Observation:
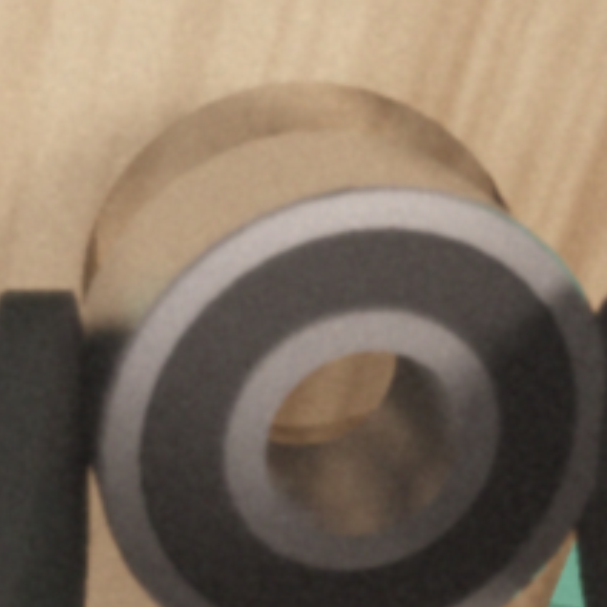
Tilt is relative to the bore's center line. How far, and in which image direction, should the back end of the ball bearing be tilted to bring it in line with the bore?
12° to the left

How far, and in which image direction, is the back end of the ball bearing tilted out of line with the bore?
12° to the right
